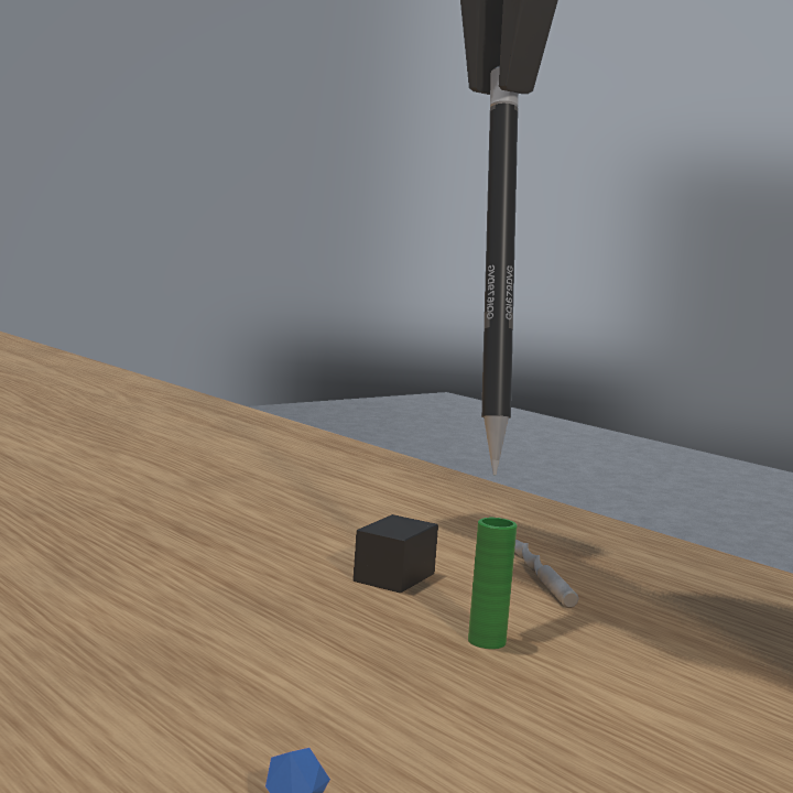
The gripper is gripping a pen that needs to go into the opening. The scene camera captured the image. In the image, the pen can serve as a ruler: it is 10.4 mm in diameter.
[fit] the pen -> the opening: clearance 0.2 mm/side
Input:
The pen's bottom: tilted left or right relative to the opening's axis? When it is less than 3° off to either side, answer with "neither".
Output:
Right

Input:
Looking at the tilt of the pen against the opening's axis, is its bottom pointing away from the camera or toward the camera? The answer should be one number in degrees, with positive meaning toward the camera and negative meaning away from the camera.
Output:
17

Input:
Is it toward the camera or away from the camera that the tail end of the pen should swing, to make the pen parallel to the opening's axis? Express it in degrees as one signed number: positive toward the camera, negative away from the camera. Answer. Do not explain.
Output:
17

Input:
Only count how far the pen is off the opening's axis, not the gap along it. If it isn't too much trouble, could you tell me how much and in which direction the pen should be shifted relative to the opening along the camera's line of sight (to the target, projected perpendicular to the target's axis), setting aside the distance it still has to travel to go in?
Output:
6.7 mm toward the camera

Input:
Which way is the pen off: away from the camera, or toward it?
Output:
away
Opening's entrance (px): (497, 522)
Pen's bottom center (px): (494, 475)
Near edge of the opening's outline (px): (497, 526)
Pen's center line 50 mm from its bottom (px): (498, 334)
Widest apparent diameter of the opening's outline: 31 px
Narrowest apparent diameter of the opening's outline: 8 px
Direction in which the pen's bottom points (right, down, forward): [-0.04, 0.99, -0.14]
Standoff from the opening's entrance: 15.1 mm
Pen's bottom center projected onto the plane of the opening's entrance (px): (491, 516)
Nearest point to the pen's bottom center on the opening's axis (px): (501, 479)
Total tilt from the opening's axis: 17°
